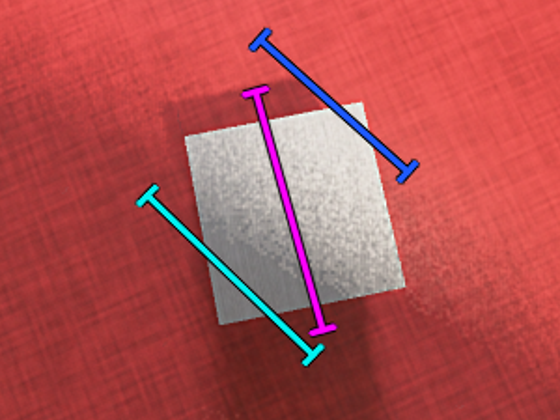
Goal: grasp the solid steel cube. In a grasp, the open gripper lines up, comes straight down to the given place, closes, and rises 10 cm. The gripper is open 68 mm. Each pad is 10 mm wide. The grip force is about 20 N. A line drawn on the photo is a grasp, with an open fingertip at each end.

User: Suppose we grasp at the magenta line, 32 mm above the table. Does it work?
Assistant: Yes.
